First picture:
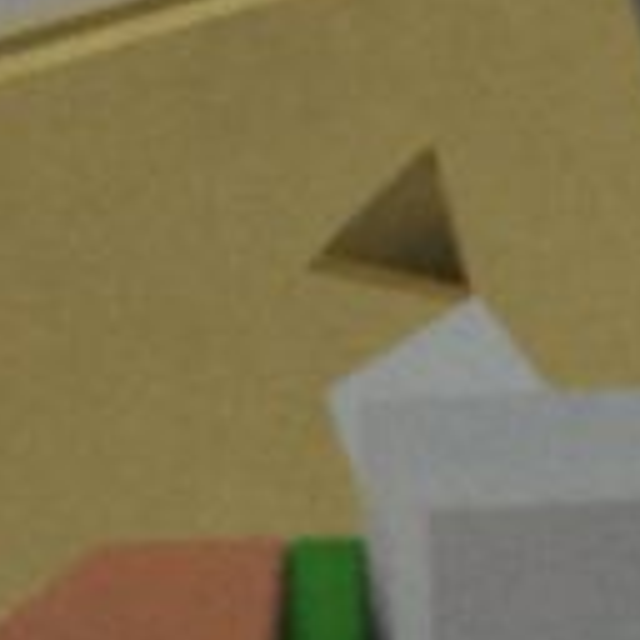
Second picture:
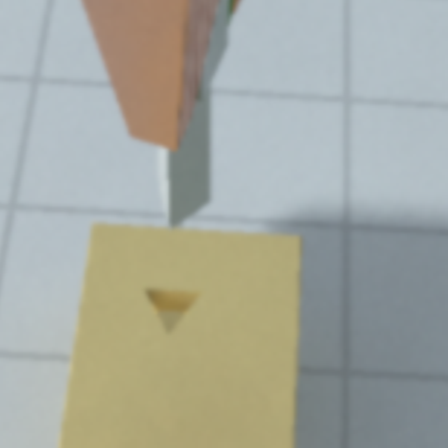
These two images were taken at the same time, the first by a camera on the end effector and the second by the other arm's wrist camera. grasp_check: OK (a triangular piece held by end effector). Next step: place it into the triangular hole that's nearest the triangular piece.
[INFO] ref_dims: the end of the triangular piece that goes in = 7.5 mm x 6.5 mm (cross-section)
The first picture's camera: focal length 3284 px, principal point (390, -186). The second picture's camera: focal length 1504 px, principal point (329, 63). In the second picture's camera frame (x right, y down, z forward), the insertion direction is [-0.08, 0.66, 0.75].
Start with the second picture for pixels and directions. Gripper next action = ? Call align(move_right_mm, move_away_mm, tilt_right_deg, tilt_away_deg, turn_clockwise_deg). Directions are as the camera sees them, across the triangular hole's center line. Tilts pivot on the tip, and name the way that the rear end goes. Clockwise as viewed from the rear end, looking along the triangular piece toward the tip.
align(-1.0, 1.7, 1, -1, -14)
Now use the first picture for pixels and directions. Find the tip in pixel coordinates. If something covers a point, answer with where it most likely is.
(428, 387)
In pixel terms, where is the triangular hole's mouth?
(405, 240)
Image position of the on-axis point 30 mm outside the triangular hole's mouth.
(462, 362)
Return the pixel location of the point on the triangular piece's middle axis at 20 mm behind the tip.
(484, 488)
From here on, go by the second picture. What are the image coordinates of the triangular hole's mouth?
(171, 304)
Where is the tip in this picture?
(180, 206)
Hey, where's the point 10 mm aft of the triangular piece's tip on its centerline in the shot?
(179, 161)
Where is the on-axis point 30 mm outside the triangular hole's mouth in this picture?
(173, 186)
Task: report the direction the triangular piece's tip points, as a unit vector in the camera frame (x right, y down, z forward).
[-0.06, 0.68, 0.73]
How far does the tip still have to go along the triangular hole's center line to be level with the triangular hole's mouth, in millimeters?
28 mm
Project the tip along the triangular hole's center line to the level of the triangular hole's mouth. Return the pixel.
(178, 313)
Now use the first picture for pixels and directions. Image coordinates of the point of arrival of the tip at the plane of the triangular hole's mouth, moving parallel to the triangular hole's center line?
(381, 270)
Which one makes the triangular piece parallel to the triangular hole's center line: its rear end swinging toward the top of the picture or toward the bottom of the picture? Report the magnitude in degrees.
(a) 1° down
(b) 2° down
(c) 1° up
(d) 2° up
b
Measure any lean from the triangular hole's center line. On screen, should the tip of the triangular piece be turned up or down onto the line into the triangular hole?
up
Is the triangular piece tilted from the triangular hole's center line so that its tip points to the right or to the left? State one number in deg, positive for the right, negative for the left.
-1
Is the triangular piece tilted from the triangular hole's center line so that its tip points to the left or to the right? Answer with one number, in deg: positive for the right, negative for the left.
-1
